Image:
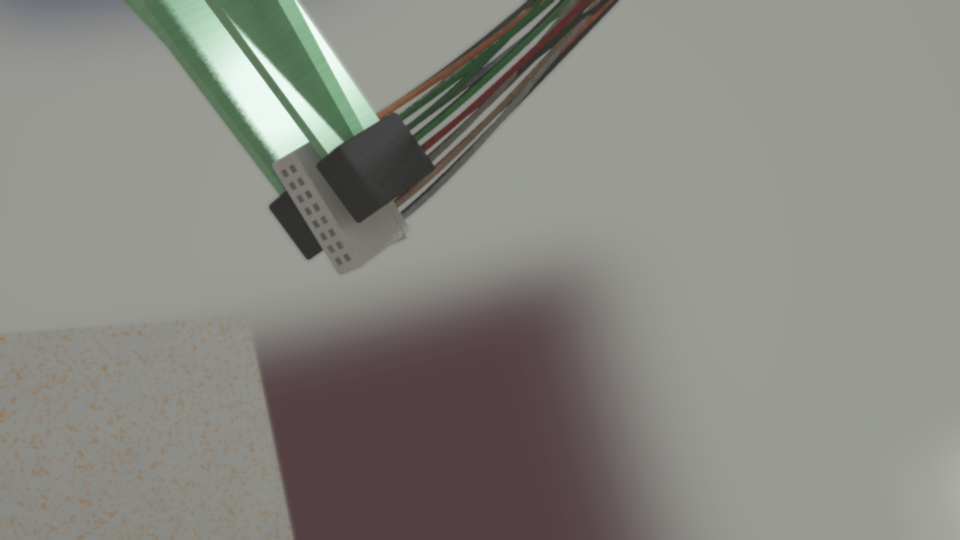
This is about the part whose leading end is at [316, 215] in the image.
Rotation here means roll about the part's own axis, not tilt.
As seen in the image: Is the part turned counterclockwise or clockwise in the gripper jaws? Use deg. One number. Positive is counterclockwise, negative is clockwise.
-8
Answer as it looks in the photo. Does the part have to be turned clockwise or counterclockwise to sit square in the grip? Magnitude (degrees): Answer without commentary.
counterclockwise, 8°
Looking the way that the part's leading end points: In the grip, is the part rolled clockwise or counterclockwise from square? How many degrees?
counterclockwise, 8°
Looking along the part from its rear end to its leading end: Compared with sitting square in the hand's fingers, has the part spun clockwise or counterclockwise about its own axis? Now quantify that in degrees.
counterclockwise, 8°
